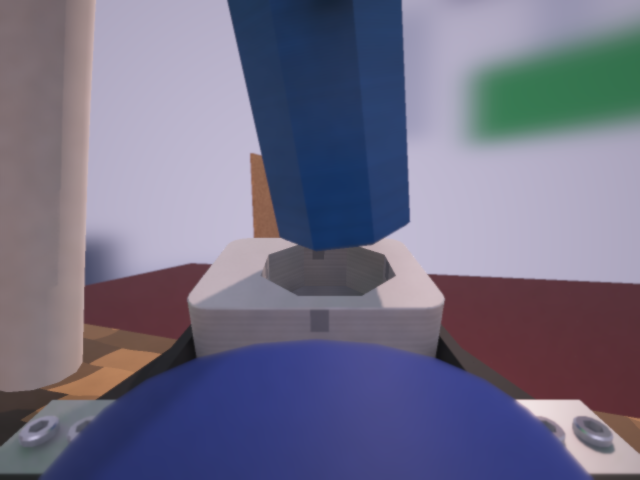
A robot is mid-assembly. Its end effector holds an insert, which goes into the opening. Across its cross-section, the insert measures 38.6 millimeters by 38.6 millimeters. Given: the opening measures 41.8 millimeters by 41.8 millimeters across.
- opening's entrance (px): (327, 264)
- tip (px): (343, 223)
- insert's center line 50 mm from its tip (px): (319, 42)
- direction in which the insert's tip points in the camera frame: [0.16, 0.91, 0.40]
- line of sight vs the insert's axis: 69°
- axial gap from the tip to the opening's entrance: 14 mm
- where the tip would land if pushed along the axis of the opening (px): (342, 263)
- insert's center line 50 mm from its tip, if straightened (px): (349, 42)
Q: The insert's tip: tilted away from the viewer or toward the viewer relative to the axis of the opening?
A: away
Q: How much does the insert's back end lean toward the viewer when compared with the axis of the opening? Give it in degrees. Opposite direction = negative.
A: 4
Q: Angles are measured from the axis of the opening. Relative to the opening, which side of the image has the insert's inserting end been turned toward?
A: Right
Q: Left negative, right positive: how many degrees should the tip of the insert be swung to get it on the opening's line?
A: -9°
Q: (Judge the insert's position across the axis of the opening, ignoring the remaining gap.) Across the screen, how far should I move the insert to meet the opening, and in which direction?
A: 5 mm to the left
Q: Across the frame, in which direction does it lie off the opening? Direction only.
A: right
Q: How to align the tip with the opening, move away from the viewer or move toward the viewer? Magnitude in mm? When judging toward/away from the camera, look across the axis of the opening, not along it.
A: toward, 1 mm
